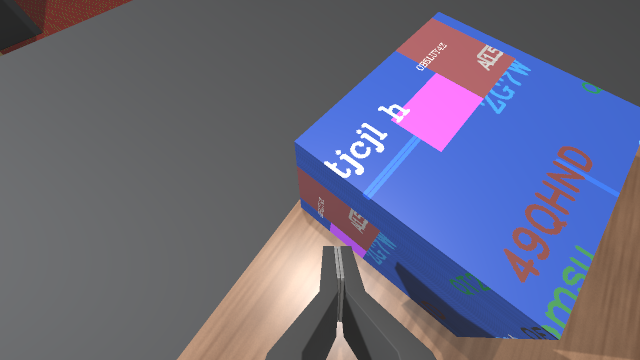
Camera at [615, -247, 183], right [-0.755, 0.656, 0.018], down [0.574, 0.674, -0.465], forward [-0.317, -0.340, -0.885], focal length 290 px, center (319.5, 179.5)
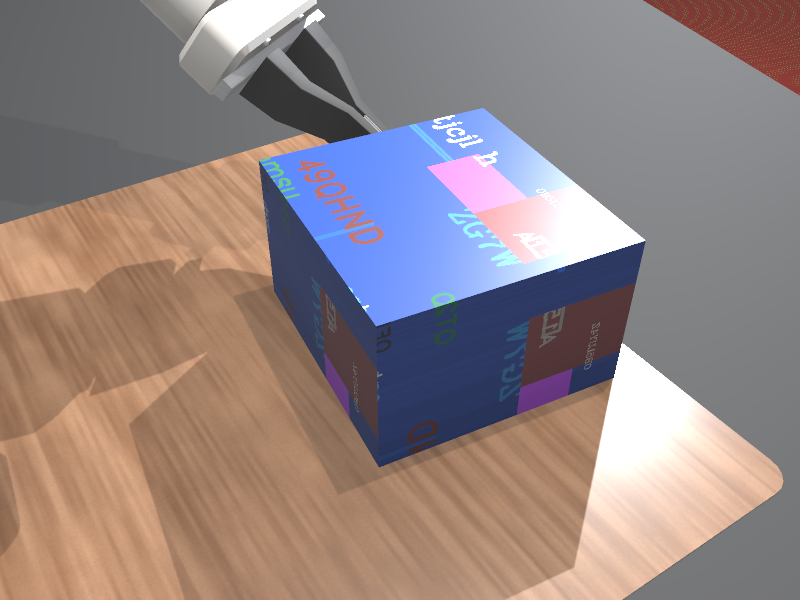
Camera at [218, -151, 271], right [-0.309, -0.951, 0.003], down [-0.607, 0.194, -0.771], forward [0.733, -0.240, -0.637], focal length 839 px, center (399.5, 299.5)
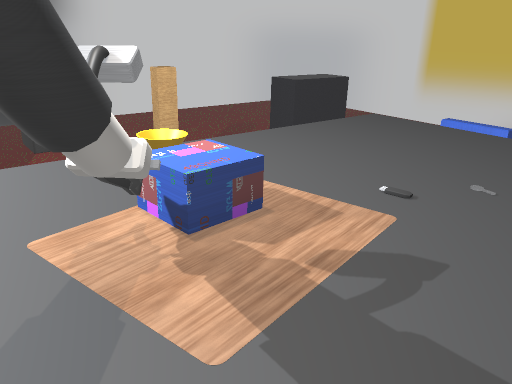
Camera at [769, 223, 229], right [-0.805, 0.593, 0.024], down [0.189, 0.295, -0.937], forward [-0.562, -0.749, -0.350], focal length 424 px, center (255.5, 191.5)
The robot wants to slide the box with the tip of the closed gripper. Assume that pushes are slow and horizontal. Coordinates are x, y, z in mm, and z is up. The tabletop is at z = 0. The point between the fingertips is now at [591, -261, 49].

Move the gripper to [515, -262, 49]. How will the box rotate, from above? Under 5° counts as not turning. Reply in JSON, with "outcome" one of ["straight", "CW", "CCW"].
{"outcome": "straight"}

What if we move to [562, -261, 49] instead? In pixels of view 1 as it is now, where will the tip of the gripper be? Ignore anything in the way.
[380, 227]

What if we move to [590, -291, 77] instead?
[292, 192]

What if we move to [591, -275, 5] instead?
[315, 262]
